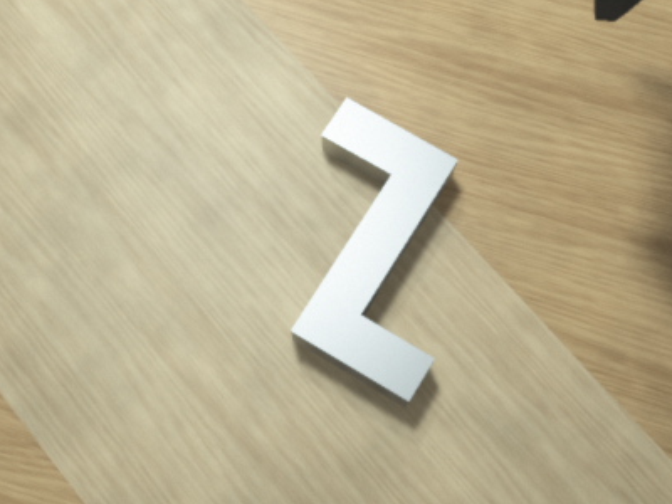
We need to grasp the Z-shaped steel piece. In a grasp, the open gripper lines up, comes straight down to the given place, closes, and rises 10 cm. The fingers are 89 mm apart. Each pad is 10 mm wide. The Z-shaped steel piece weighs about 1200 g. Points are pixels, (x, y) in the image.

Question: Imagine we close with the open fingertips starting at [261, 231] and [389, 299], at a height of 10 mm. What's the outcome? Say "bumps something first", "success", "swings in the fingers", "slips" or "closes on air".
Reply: swings in the fingers
